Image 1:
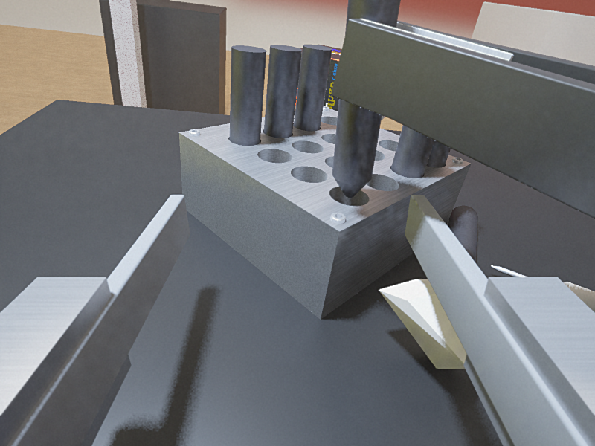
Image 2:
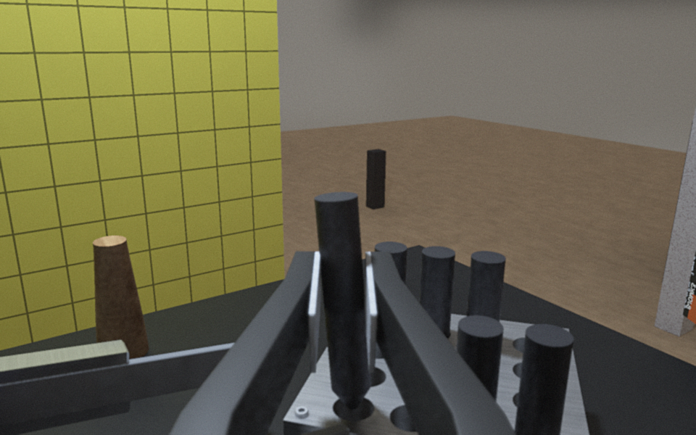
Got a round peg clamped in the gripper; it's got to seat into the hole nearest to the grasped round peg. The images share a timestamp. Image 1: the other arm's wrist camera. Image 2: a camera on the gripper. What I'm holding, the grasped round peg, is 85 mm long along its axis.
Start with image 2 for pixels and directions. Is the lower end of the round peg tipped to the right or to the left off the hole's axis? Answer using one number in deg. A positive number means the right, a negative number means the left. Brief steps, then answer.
Lower end at (352, 407)
50 mm back along its center line: (343, 288)
If it were straight, that would be at (354, 291)
The difference has a component of 10.9 px to the left
At about 2.69 px/mm, that's 10.9 / 2.69 = 4.1 mm
Its upper end leans asin(4.1 / 50) = 5° that way, so its lower end points to the right
Answer: +5
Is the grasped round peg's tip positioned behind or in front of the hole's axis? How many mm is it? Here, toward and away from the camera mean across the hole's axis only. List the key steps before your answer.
Image 2: lower end at (352, 407), hole at (353, 407)
Image 1: lower end at (349, 195), hole at (349, 195)
Let g be the gap along the axis, d the offset away from image 2's camera, and s the offset to the right in image 2
s ≈ -0.2 mm
In image 2 it looks 0.2 mm out along the axis: 0.81 g + 0.59 d = 0.2
In image 1 it looks 0.0 mm across the axis (right is positive): -0.95 d + 0.31 s = 0.0
Solving: g = 0.3 mm, d = -0.1 mm
Answer: In front, 0.1 mm
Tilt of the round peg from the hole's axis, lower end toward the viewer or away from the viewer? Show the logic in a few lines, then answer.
If it were straight, the round peg would be seen about 54° from end-on
It's seen about 57° from end-on
Its upper end leans 57 - 54 = 3° away from the viewer, so its lower end points toward the viewer
Answer: Toward
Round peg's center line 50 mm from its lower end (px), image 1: (365, 67)
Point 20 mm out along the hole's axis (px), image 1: (359, 150)
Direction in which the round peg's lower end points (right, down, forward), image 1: [-0.03, 0.81, 0.58]
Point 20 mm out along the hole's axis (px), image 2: (353, 363)
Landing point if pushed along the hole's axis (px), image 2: (352, 407)
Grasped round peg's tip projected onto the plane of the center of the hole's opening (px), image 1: (349, 196)
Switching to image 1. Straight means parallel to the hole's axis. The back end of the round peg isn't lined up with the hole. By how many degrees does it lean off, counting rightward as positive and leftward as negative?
-5°
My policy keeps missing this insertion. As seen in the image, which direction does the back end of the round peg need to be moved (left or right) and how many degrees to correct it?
Right, 5 degrees
